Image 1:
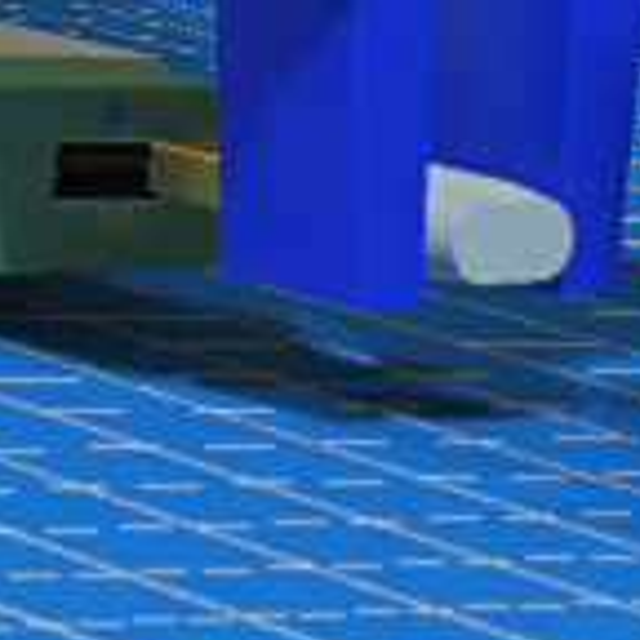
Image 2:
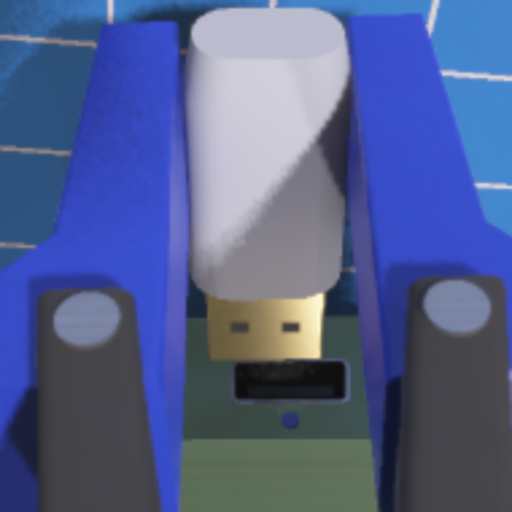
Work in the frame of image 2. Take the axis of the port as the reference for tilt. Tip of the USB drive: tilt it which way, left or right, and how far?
2° to the right
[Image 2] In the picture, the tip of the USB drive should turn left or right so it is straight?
right
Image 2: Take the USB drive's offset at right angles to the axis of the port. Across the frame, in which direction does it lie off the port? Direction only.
left
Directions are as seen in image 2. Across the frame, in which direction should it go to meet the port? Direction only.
right
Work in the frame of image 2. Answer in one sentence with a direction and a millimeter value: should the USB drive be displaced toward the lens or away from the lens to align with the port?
It should be displaced 1.9 mm away from the lens.
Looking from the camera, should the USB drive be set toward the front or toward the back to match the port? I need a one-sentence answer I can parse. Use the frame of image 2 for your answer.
It should be set toward the back.
